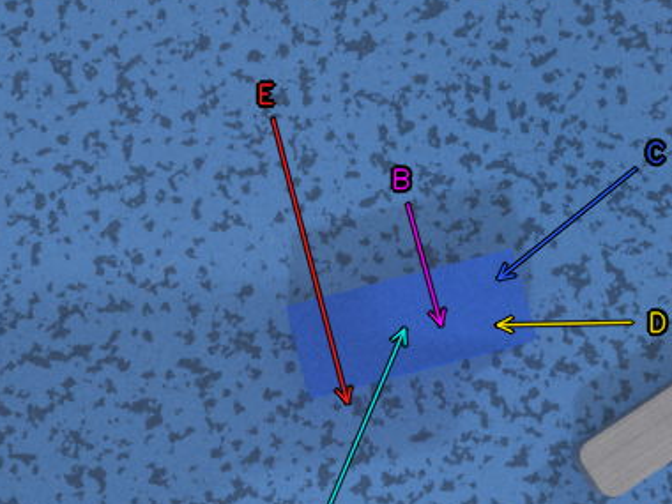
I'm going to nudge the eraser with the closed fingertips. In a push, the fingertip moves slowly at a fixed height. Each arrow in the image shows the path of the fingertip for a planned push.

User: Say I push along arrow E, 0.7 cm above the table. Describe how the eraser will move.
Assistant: It slides, and turns counterclockwise by about 45° (seen from above).
